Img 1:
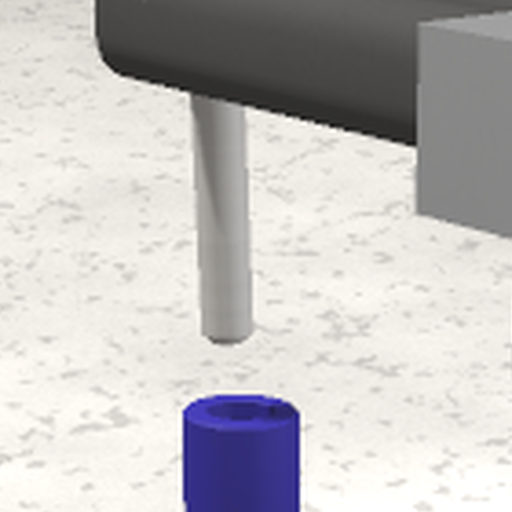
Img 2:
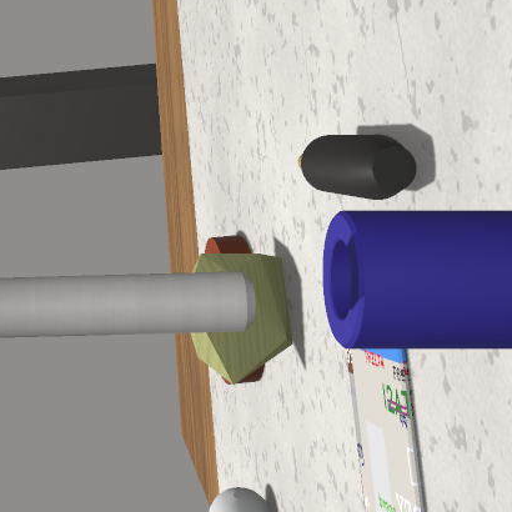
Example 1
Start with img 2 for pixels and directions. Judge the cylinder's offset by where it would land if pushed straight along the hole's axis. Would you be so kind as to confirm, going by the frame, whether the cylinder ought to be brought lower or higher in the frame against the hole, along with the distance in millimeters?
Higher, 2.1 mm
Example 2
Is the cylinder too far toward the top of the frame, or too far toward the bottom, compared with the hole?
Too far toward the bottom
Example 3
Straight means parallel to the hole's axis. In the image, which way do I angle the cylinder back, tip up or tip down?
Tip down
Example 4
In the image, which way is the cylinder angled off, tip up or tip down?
Tip up
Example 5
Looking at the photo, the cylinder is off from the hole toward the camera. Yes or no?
No
